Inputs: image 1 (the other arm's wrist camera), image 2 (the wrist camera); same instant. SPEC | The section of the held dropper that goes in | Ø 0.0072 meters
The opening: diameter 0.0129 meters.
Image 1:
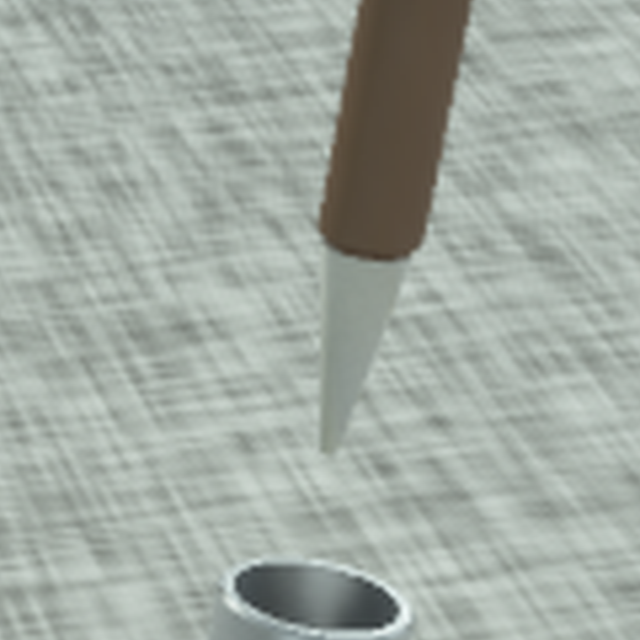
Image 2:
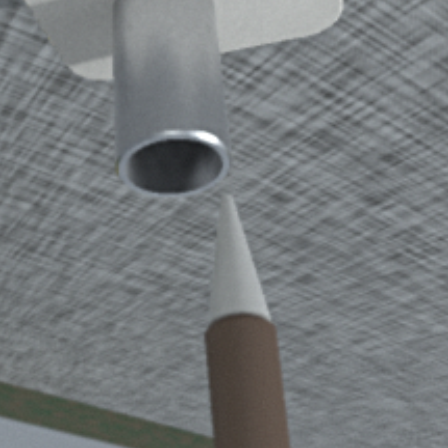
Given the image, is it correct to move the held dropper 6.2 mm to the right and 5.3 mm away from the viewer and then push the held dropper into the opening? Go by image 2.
No. That move goes the wrong way. Move the held dropper 6.2 mm to the left and 5.3 mm away from the viewer. Then guide it straight in.
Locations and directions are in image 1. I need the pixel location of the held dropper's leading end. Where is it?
(328, 452)
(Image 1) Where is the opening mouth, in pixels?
(316, 596)
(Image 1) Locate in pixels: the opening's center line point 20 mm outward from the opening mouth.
(362, 360)
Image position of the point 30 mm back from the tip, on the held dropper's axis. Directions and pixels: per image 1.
(398, 91)
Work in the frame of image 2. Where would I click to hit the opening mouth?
(174, 167)
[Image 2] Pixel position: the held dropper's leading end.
(226, 197)
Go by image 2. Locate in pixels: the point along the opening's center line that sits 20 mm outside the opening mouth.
(183, 299)
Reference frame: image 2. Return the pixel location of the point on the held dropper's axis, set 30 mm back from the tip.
(250, 430)
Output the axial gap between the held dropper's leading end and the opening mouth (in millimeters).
9.1 mm
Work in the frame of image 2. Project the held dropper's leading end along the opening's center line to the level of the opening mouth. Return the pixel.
(220, 140)
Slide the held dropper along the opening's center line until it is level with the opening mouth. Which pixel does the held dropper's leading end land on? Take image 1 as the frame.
(308, 555)
